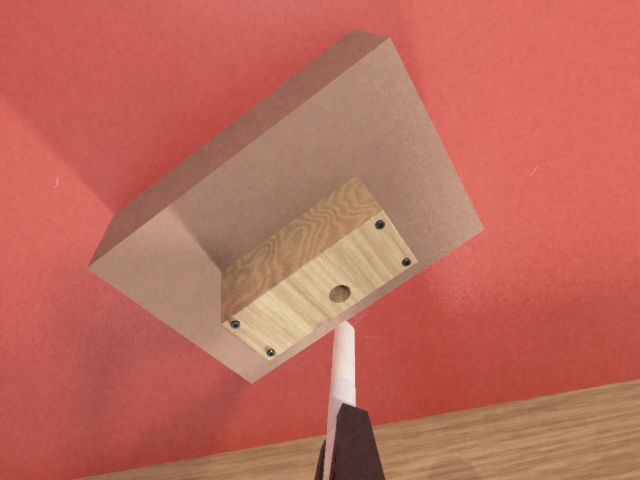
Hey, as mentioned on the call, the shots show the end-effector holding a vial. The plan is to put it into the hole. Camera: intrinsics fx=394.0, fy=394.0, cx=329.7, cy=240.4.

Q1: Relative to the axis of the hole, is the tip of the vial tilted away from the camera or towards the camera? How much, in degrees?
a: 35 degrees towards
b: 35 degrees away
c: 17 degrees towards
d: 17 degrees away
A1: d
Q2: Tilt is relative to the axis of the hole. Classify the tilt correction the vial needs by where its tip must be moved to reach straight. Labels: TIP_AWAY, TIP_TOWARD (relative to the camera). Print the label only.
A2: TIP_TOWARD
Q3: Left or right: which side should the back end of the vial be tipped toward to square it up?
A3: Right
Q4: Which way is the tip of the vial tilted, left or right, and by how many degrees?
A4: Right, 11 degrees
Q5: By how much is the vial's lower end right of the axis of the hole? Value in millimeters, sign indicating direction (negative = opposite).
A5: -3
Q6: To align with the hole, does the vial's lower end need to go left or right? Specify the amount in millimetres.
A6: 3 mm right
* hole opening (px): (339, 294)
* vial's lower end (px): (344, 322)
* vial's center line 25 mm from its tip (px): (343, 350)
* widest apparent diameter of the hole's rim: 22 px
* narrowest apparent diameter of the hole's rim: 17 px
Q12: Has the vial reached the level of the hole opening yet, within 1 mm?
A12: no
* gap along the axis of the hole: 22 mm
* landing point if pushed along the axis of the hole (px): (334, 295)
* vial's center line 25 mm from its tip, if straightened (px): (358, 359)
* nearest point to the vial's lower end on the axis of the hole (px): (350, 320)
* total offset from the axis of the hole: 3 mm
